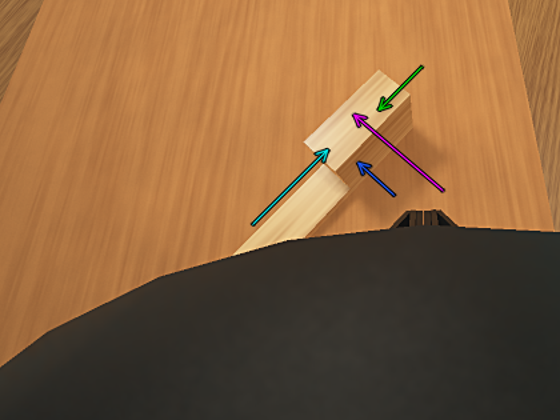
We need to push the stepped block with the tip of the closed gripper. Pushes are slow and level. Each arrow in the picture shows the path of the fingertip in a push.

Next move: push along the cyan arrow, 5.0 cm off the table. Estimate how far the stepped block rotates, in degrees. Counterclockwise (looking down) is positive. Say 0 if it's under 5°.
0
